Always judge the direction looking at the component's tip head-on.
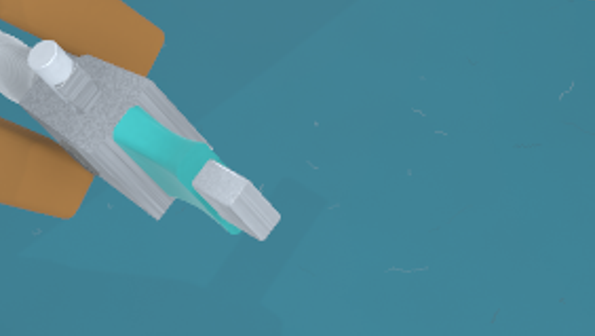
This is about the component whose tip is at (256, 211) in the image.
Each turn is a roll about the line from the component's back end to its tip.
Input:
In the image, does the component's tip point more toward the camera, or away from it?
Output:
toward
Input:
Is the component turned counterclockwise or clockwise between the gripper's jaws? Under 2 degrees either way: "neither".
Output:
clockwise
